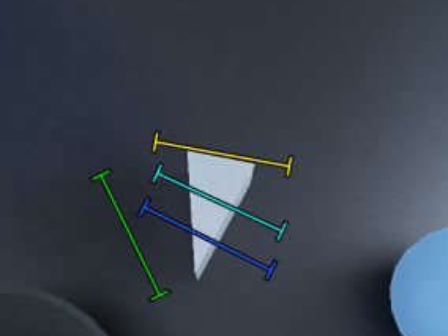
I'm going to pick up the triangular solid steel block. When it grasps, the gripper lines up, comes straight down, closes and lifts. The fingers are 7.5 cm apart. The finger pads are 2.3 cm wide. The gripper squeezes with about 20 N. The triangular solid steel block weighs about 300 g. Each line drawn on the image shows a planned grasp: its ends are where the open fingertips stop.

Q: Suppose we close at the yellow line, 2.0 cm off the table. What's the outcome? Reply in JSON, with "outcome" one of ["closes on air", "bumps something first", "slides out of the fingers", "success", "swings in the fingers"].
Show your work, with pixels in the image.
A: Open fingertips: (155, 141) and (289, 166)
Way in: clear.
The fingers overlap it by 1.5 cm from their tips.
Width at the pads: 3.5 cm
Once gripped, the pads press on it head-on.
Weight: about 300 g
Center of mass: (212, 203), 2.0 cm horizontally from the middle of where it's gripped
The pads can hold that.
Answer: {"outcome": "success"}
